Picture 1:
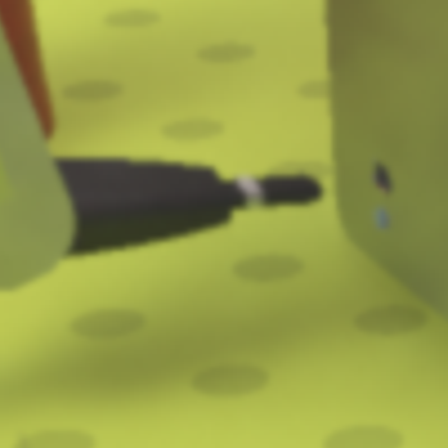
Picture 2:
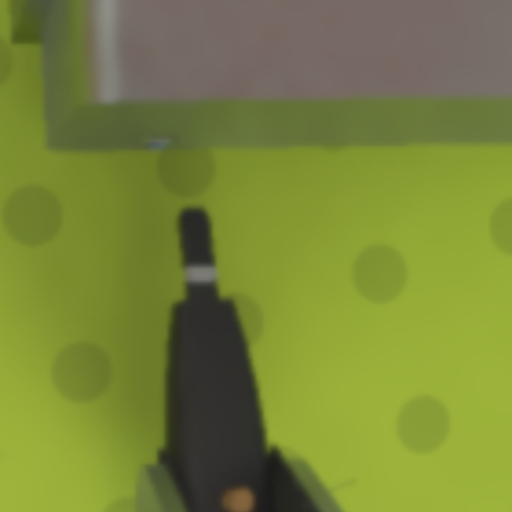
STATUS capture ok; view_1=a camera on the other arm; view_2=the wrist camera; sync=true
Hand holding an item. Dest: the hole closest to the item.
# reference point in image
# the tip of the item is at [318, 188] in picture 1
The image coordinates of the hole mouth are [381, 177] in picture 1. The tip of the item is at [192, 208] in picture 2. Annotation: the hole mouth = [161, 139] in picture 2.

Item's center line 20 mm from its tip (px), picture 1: [110, 203]
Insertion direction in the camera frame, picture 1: [0.84, -0.18, 0.52]
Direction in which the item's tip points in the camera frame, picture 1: [0.80, -0.06, 0.60]
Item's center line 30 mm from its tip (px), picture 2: [220, 498]
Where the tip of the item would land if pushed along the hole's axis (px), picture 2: [189, 137]
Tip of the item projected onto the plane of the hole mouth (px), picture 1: [393, 173]

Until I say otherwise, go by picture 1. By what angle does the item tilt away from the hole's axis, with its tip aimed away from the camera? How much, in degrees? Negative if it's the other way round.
+5

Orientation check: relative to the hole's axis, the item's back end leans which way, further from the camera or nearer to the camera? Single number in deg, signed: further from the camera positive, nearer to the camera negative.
-5

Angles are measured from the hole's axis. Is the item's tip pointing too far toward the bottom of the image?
Yes

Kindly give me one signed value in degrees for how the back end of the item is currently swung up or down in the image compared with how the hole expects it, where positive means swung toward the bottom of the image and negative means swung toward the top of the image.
-6°

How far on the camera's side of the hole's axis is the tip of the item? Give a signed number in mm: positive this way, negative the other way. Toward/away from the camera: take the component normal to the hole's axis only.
+3

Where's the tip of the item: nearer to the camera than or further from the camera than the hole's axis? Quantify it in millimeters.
Nearer, 3 mm

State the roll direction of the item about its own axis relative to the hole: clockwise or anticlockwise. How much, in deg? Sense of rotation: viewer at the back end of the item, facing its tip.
Can't tell exactly from this view: probably between 28 deg clockwise and 1 deg anticlockwise. A closer look or another angle would help.
